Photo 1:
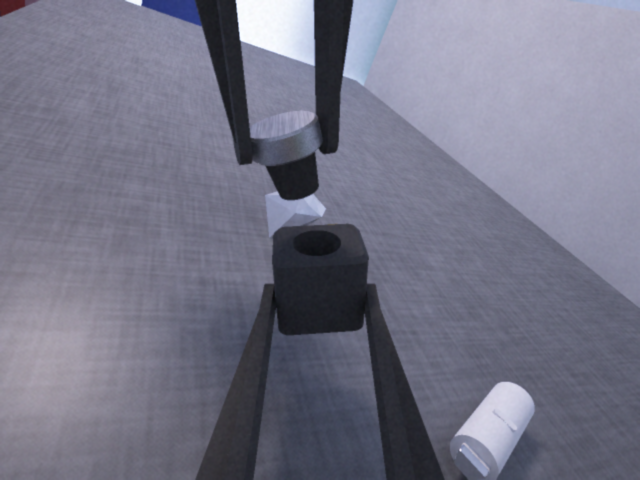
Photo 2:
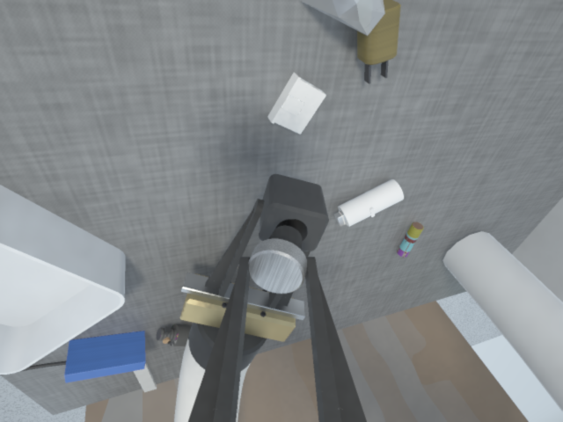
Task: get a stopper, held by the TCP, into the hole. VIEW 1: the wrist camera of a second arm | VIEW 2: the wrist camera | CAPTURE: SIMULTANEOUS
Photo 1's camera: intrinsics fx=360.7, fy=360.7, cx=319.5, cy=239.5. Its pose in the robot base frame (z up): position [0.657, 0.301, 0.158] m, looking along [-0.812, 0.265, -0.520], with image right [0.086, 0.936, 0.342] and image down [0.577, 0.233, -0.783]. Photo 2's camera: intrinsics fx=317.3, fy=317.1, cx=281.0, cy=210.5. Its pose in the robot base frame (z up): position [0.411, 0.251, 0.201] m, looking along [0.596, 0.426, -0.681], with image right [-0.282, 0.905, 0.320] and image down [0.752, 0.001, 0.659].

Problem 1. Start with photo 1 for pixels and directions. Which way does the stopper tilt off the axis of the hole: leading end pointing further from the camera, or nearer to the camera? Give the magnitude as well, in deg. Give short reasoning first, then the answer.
Leading end at (299, 189)
20 mm back along its center line: (285, 143)
If it were straight, that would be at (297, 141)
The difference has a component of 1.0 px nearer to the camera
At about 0.77 px/mm, that's 1.0 / 0.77 = 1.3 mm
Its tail end leans asin(1.3 / 20) = 4° that way, so its leading end points further from the camera
Answer: Further, 4°

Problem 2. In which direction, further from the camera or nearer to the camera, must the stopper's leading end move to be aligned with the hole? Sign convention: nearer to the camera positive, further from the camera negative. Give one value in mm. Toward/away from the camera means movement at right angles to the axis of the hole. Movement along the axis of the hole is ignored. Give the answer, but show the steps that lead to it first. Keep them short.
Photo 1: leading end at (299, 189), hole at (316, 242)
Photo 2: leading end at (287, 238), hole at (291, 232)
Let g be the gap along the axis, d the offset away from photo 1's camera, and s the offset to the right in photo 1
s ≈ -6.8 mm
In photo 1 it looks 21.8 mm out along the axis: 0.85 g + 0.53 d + 0.01 s = 21.8
In photo 2 it looks 3.2 mm out along the axis: 0.62 g - 0.72 d + 0.3 s = 3.2
Solving: g = 19.7 mm, d = 9.7 mm
Answer: 9.7

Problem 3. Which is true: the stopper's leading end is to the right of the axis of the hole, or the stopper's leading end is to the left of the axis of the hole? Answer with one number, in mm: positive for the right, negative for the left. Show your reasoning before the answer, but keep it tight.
Leading end at (299, 189), hole at (316, 242)
Gap along the axis ≈ 19.7 mm
Pushed straight in, it lands at (300, 231)
Its miss has a component of 15.8 px to the left
Scale that way ≈ 2.34 px/mm
Offset = 15.8 / 2.34 = 6.8 mm
Answer: -6.8

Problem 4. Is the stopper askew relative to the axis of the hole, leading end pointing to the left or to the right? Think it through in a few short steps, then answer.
Leading end at (299, 189)
20 mm back along its center line: (285, 143)
If it were straight, that would be at (297, 141)
The difference has a component of 11.2 px to the left
At about 2.63 px/mm, that's 11.2 / 2.63 = 4.3 mm
Its tail end leans asin(4.3 / 20) = 12° that way, so its leading end points to the right
Answer: Right
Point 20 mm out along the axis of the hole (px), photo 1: (316, 198)
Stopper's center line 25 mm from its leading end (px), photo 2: (276, 270)
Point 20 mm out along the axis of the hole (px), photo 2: (292, 254)
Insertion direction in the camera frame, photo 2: [-0.01, -0.57, 0.82]
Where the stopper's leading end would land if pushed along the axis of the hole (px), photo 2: (286, 217)

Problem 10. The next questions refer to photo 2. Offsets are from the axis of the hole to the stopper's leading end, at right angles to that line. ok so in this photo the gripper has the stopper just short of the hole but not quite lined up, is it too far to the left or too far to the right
too far to the left

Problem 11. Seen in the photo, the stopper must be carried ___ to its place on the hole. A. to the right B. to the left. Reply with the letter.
A
